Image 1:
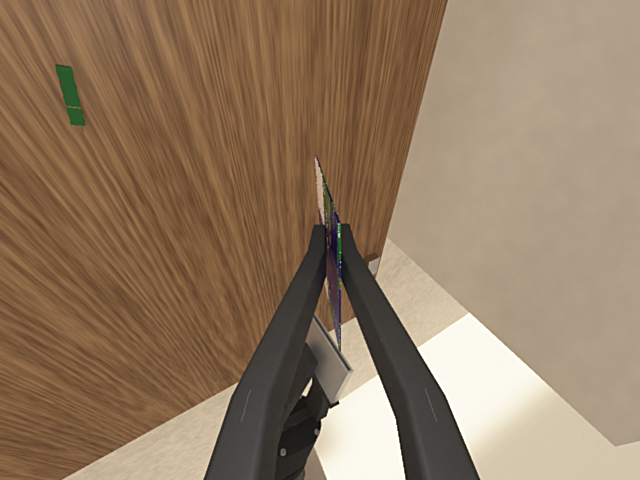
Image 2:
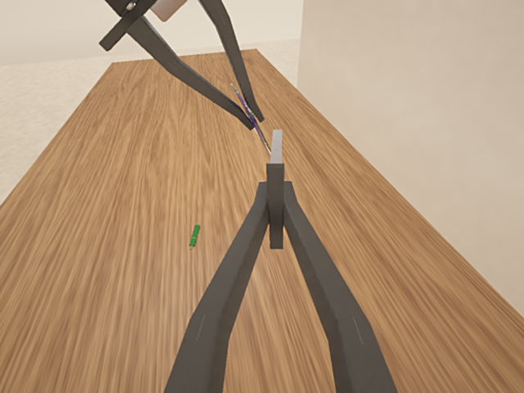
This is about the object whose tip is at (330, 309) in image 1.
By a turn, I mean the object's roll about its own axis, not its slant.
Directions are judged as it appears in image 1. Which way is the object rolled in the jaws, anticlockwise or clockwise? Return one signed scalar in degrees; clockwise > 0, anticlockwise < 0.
-10
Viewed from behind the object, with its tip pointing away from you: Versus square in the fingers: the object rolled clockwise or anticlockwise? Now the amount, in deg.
Anticlockwise, 10°
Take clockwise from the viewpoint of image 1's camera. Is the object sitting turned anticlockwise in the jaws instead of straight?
Yes
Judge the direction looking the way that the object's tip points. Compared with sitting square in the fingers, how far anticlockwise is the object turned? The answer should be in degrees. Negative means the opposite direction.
10
